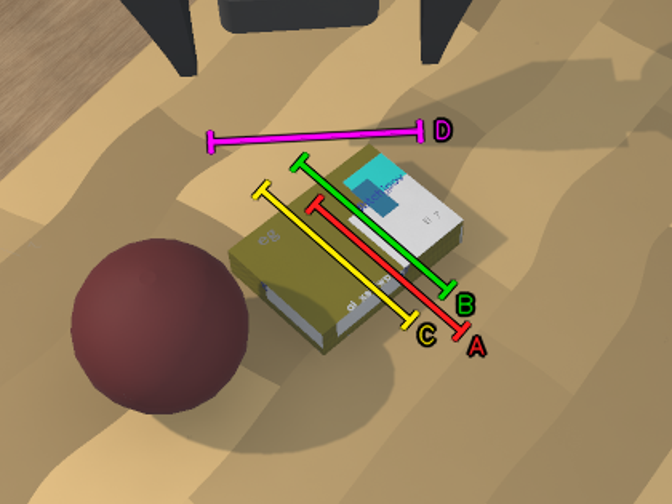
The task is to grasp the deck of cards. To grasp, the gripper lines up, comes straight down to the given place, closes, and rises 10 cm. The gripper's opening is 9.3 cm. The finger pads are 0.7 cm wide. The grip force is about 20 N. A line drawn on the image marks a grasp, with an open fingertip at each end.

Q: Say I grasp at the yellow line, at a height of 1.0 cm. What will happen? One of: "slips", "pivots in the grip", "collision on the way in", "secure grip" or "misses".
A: secure grip
